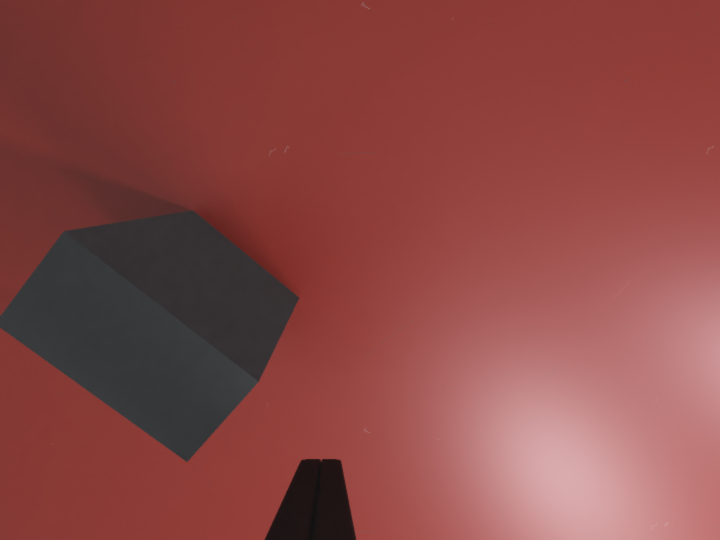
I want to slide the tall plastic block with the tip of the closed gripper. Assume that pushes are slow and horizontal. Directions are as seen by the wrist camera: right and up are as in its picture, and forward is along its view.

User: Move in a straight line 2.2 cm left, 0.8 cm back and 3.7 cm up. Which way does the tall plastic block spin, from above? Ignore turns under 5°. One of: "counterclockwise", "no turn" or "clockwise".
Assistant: counterclockwise

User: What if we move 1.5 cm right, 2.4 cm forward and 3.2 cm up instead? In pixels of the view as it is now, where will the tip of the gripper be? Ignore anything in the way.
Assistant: (369, 348)
